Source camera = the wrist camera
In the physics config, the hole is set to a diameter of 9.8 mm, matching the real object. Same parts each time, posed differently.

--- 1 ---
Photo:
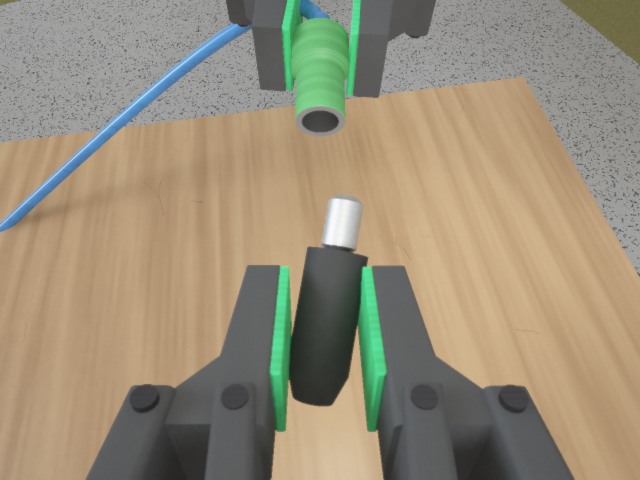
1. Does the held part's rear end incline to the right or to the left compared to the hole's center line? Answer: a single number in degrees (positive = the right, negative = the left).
-10

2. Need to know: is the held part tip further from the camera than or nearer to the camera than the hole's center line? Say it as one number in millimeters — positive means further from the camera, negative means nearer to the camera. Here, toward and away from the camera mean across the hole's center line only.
3.7

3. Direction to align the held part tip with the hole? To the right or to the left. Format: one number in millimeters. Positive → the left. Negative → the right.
6.7

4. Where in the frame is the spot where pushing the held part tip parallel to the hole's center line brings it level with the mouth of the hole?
[345, 129]

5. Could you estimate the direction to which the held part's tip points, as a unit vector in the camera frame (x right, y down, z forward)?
[0.17, -0.98, 0.09]

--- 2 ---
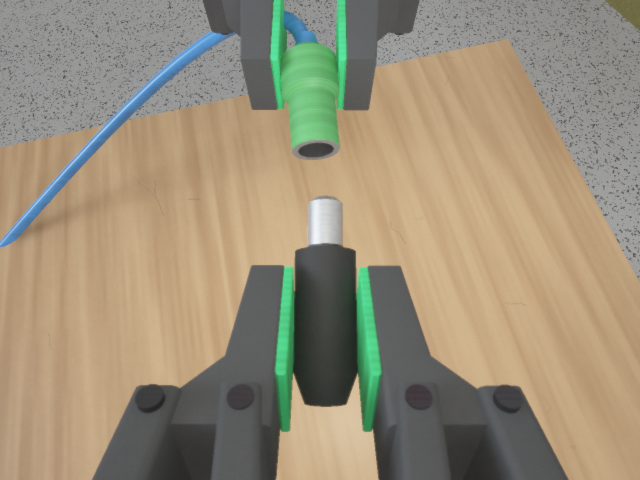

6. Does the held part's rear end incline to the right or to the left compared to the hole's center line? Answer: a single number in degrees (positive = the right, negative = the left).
-5

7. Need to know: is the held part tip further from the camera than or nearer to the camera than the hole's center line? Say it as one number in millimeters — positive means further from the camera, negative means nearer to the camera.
-2.2

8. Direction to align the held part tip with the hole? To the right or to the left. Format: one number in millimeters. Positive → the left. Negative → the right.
1.3

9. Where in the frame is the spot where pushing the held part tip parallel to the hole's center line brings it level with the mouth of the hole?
[320, 146]

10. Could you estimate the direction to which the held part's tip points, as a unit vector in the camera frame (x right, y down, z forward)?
[0.00, -0.98, 0.22]

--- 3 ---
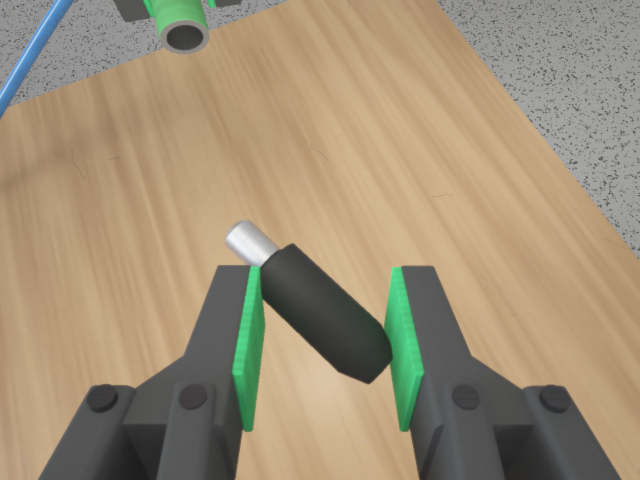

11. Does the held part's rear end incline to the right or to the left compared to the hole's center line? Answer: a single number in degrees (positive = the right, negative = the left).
31

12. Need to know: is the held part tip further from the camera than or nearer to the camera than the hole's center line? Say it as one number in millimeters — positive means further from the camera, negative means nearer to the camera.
5.8

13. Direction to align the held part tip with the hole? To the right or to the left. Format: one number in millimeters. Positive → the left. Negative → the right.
0.9

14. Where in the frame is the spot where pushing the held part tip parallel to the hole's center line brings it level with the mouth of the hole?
[191, 51]

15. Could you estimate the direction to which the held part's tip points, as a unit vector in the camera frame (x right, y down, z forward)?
[-0.73, -0.66, 0.16]

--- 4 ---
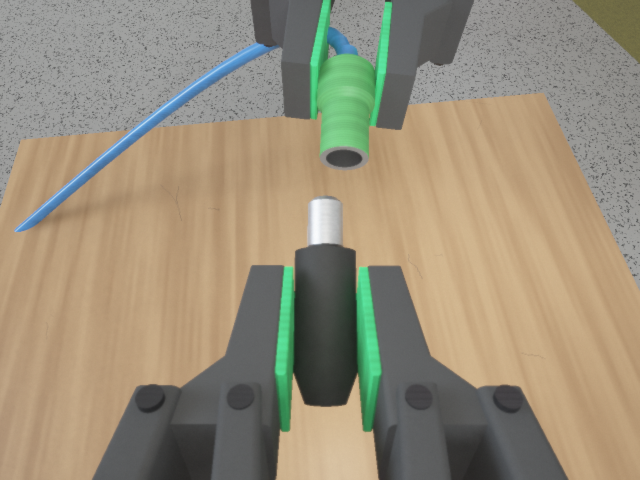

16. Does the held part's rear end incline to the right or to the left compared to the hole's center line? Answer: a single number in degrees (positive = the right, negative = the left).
2

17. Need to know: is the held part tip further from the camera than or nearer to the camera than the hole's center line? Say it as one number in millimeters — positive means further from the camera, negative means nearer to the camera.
0.3

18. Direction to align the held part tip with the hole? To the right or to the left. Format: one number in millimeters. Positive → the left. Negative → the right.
-4.5

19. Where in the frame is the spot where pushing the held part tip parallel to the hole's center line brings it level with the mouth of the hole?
[327, 158]

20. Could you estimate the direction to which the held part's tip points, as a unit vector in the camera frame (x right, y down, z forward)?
[0.00, -0.98, 0.22]

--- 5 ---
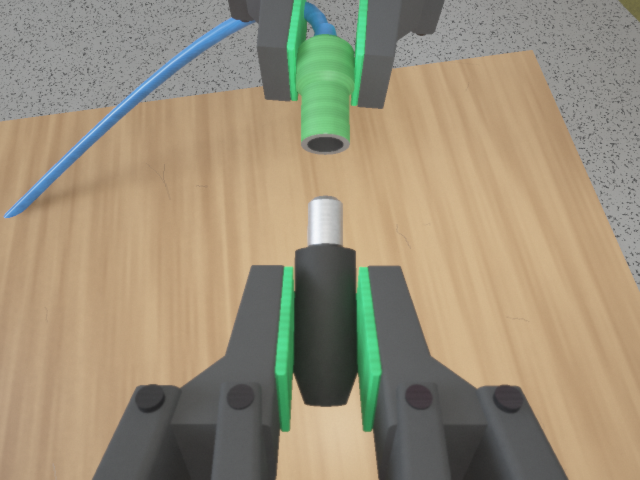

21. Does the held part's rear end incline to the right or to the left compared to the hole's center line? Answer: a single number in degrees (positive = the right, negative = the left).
0

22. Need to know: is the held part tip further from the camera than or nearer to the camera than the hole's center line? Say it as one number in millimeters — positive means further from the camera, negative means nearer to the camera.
0.0

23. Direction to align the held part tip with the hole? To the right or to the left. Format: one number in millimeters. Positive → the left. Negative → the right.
0.0

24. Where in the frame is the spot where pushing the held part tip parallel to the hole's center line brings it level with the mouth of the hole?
[325, 144]

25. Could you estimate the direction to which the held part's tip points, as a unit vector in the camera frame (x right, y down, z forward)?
[0.00, -0.98, 0.22]

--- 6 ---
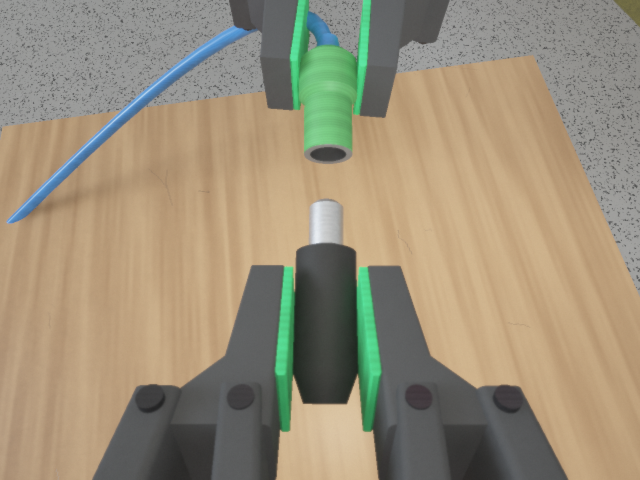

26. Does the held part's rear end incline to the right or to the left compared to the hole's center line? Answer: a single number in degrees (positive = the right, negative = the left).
0

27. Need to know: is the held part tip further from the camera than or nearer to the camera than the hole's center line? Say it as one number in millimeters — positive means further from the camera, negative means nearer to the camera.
2.0

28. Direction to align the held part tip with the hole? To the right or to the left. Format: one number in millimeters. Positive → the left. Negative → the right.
-0.5

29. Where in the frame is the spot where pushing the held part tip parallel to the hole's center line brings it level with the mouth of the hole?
[326, 157]

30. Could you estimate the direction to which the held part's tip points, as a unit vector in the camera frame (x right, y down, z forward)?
[0.01, -0.94, 0.34]

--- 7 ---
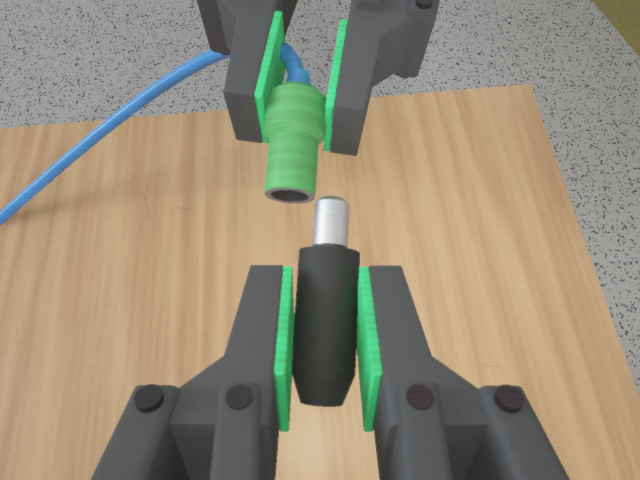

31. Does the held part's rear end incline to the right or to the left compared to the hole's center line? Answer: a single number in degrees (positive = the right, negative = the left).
0

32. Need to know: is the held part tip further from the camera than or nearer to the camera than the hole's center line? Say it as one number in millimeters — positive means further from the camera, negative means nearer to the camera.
0.2

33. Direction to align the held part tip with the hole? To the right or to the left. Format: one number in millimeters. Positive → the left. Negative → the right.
11.1

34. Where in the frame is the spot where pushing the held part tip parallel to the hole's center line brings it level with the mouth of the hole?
[332, 199]

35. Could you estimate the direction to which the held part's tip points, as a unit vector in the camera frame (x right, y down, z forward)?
[0.06, -0.98, 0.21]

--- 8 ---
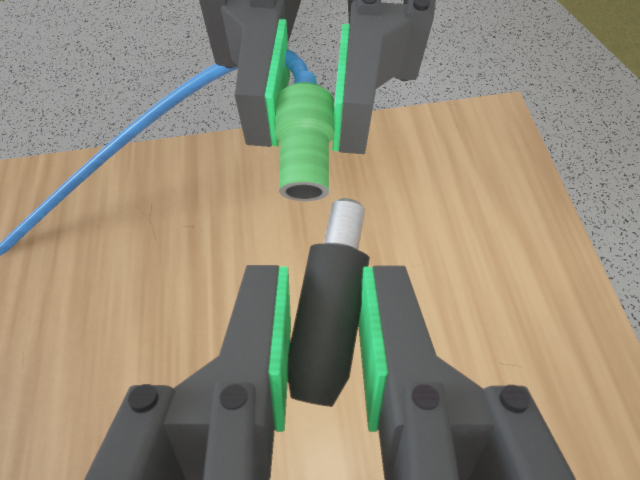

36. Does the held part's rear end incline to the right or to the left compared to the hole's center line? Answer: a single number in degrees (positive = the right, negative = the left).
-11

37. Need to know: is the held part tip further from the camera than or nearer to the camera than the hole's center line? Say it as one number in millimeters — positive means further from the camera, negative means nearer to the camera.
1.5

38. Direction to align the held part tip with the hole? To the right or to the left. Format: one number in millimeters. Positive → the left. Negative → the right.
11.9

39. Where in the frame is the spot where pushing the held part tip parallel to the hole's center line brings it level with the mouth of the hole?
[349, 193]

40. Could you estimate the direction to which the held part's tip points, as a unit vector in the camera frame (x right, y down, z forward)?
[0.19, -0.94, 0.27]
